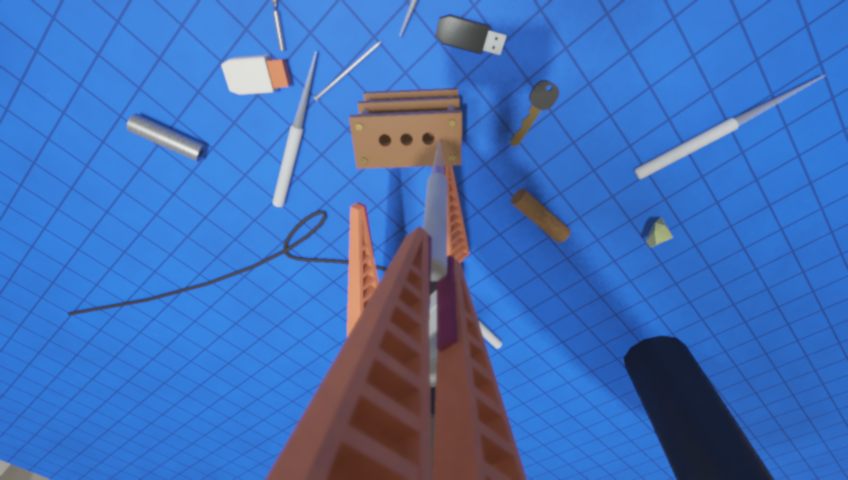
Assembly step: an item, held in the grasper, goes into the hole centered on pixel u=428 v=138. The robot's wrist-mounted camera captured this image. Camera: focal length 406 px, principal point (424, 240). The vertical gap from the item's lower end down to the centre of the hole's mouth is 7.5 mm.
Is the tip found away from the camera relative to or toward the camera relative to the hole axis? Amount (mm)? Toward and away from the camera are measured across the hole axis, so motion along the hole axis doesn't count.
Toward, 1 mm
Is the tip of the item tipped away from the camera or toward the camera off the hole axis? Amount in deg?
Away, 1°
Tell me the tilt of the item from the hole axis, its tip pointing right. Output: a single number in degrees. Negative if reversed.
1
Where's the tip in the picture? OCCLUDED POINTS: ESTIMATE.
(439, 142)
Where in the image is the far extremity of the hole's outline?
(428, 144)
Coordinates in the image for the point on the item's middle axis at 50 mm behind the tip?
(437, 177)
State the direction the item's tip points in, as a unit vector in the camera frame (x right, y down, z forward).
[0.05, -0.53, 0.84]
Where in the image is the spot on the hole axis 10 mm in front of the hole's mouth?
(427, 144)
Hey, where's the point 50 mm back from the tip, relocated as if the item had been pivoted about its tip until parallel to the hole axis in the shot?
(439, 179)
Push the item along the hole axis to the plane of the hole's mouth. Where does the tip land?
(439, 137)
